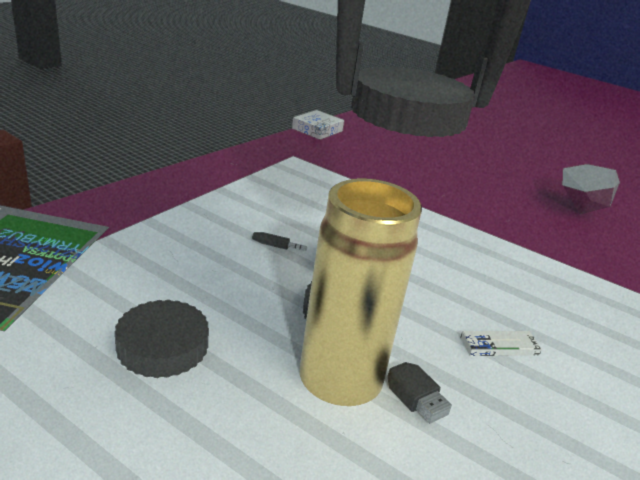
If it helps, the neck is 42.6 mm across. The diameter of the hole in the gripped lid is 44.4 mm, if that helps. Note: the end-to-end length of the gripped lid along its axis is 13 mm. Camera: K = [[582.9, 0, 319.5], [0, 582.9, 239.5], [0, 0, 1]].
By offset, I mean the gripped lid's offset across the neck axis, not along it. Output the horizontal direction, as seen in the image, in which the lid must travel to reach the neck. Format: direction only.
left

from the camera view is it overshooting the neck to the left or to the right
to the right

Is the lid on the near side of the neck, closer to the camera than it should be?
No

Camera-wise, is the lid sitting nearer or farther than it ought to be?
farther
